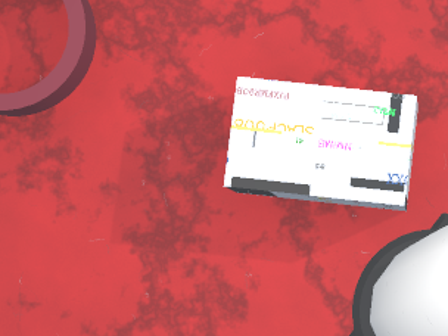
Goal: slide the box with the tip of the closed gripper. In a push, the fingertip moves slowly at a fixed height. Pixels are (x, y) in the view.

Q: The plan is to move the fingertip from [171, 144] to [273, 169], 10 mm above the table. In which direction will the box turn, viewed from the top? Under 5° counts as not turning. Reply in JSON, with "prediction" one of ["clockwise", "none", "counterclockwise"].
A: {"prediction": "counterclockwise"}
